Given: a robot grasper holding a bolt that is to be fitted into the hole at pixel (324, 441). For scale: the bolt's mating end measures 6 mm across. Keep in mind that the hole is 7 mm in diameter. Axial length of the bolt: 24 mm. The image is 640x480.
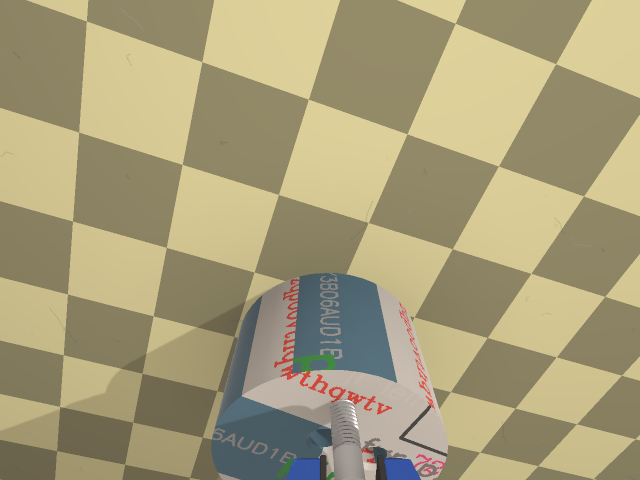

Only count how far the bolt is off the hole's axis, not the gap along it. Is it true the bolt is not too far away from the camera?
Yes
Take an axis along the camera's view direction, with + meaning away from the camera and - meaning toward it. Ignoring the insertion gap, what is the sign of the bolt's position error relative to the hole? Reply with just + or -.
-
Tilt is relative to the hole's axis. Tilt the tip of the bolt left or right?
Right
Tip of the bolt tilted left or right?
Left
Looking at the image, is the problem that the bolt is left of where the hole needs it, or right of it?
It's right of it.
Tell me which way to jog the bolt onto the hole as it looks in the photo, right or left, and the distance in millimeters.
Left, 4.5 millimeters
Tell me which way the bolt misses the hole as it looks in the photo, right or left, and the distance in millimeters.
Right, 4.5 millimeters
